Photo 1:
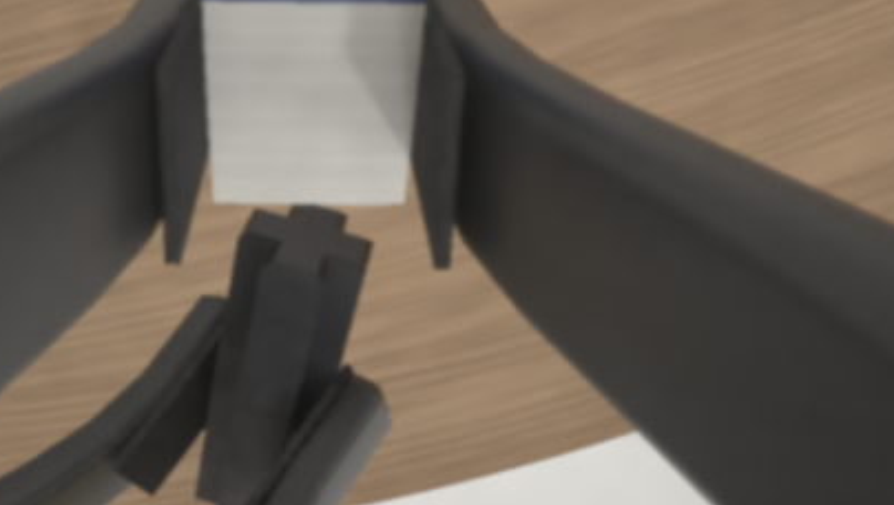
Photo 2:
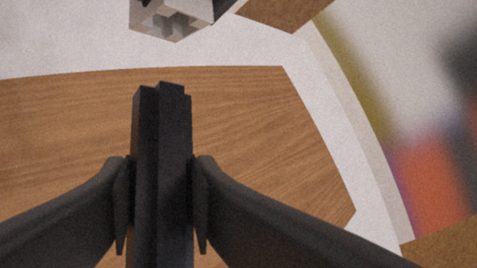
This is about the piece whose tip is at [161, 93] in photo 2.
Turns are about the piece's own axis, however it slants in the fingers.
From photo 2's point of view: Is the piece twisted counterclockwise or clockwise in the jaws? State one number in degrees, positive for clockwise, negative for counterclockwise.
21
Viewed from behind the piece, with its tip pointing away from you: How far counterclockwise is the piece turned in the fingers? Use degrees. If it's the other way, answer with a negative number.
-21
